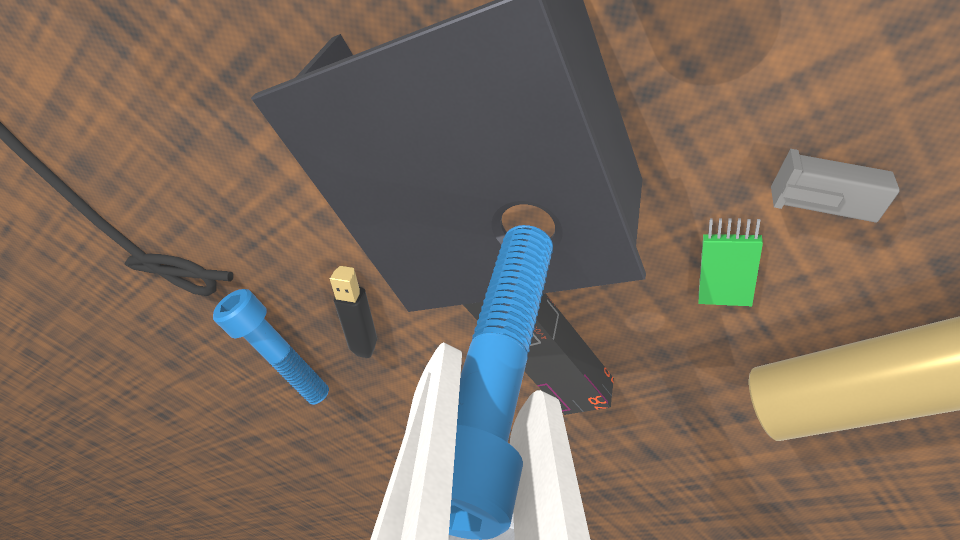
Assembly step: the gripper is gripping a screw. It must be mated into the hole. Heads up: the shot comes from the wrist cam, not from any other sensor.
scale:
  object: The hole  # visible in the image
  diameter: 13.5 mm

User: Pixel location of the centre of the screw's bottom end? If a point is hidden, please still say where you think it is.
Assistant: (528, 242)
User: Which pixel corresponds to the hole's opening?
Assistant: (526, 229)
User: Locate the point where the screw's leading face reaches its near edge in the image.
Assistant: (533, 225)
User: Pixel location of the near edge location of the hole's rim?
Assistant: (532, 209)
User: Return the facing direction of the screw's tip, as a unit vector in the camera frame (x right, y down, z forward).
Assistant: [0.23, -0.71, 0.66]
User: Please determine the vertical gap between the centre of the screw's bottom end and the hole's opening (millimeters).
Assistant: 5.9 mm
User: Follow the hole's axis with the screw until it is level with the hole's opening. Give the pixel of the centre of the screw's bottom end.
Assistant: (533, 226)
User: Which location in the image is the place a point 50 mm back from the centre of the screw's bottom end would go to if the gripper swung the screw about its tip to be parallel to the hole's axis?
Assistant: (476, 430)
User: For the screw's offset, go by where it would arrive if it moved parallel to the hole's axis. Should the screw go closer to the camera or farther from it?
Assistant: Farther
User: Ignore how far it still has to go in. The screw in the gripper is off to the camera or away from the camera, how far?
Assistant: To the camera, 1.5 mm.
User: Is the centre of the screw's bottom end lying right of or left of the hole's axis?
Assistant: right
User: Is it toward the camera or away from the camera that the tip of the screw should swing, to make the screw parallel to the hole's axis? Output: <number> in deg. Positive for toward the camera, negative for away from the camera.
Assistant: -1
